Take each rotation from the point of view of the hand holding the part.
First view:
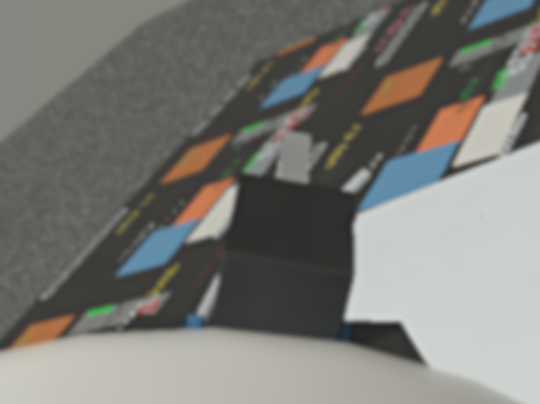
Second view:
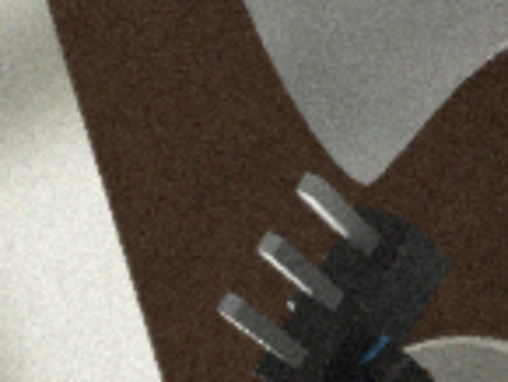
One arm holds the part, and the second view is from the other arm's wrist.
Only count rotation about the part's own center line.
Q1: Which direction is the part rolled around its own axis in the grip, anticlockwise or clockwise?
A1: clockwise
